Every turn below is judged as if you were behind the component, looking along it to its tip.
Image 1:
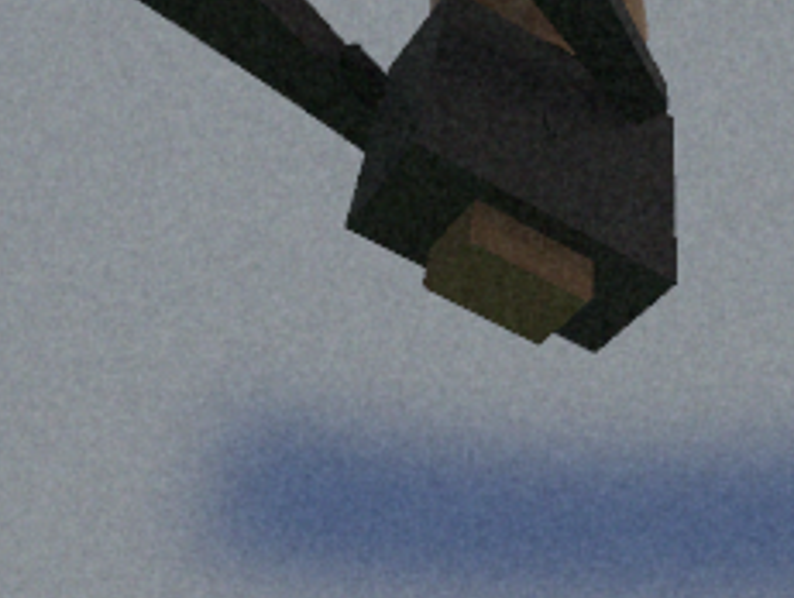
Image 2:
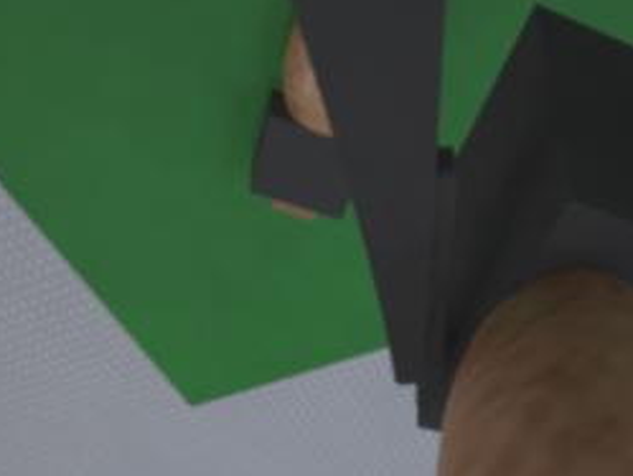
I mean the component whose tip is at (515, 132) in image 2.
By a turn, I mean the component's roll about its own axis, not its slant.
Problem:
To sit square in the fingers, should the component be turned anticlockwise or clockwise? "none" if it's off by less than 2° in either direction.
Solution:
anticlockwise
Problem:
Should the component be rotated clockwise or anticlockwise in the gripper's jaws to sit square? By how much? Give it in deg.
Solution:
anticlockwise, 22°
